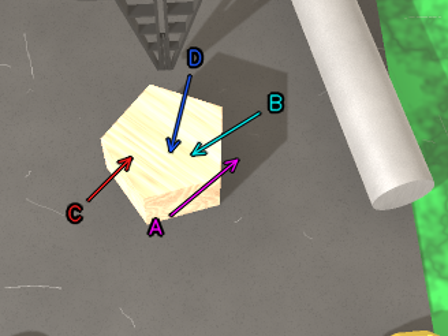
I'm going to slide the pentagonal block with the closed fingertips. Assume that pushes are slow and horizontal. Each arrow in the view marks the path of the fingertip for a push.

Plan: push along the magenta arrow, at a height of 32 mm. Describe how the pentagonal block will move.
It slides, and turns counterclockwise by about 20° (seen from above).
